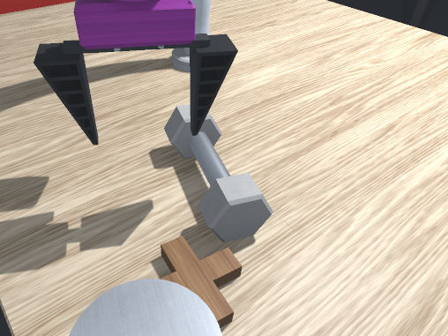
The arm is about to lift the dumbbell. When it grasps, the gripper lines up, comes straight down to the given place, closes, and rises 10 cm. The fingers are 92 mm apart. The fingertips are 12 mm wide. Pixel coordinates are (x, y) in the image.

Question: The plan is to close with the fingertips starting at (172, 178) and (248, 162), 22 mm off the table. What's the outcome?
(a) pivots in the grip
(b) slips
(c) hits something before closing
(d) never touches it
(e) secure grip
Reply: e
